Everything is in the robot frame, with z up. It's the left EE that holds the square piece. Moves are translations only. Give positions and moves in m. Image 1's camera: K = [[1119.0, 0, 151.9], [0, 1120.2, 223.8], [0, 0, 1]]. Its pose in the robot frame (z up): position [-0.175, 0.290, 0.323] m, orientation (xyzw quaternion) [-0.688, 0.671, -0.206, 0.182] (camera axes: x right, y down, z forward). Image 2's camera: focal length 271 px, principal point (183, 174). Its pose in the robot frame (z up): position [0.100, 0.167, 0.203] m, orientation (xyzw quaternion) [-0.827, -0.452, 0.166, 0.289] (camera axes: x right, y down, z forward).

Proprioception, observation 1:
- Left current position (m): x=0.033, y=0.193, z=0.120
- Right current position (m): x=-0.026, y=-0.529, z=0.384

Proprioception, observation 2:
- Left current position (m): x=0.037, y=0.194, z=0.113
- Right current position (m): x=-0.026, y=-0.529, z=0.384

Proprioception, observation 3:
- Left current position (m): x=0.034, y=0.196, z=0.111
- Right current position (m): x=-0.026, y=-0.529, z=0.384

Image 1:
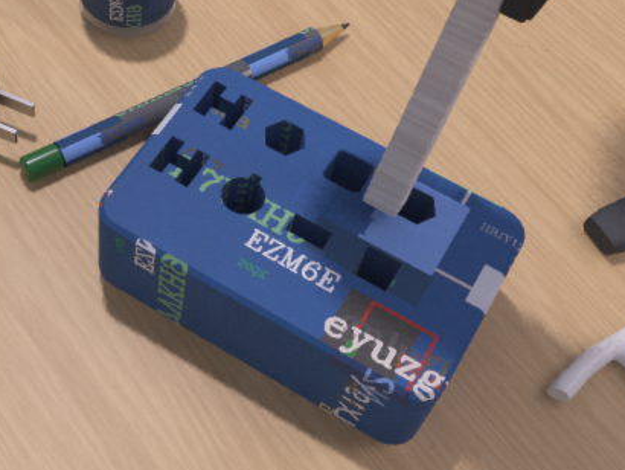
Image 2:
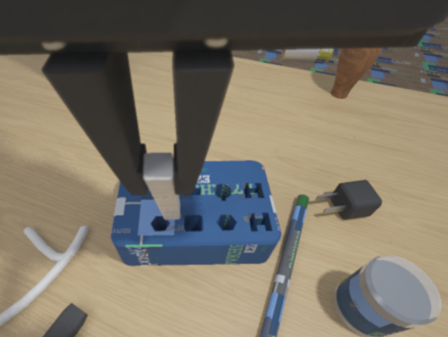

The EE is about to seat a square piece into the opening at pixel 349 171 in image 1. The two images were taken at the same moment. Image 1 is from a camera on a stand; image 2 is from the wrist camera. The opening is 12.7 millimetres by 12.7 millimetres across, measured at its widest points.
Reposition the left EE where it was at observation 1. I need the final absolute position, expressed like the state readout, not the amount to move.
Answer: x=0.033, y=0.193, z=0.120
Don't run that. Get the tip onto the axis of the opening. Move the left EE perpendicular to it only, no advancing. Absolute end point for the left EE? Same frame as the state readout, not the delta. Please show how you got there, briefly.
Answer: Now at x=0.034, y=0.196, z=0.111
Move by x=0.013, y=0.009, z=0.000
x: 0.034 + 0.013 = 0.047
y: 0.196 + 0.009 = 0.205
z: 0.111 + 0.000 = 0.111
Final answer: x=0.047, y=0.205, z=0.111
